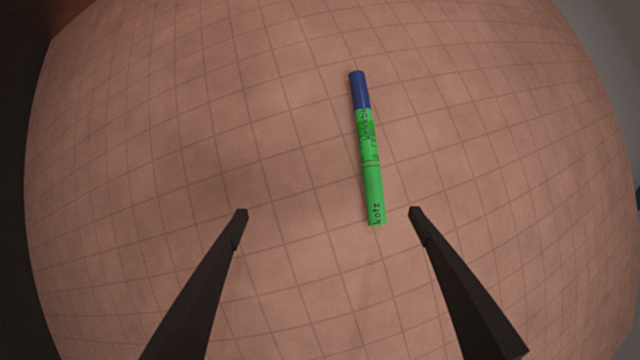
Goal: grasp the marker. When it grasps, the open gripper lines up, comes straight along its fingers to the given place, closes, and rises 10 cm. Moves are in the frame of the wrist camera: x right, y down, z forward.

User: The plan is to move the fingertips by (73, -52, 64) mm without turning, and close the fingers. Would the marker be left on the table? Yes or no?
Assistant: No
